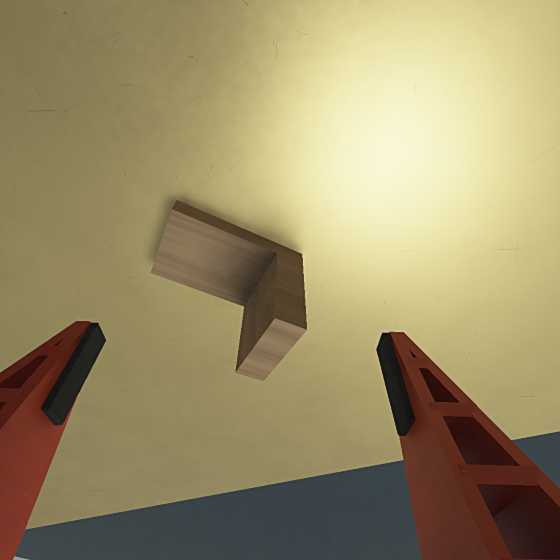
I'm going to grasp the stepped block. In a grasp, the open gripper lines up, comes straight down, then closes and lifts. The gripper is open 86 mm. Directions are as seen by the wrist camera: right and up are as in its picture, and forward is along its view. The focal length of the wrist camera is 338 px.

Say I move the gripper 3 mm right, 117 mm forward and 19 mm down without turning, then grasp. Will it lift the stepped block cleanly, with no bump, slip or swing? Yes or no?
Yes
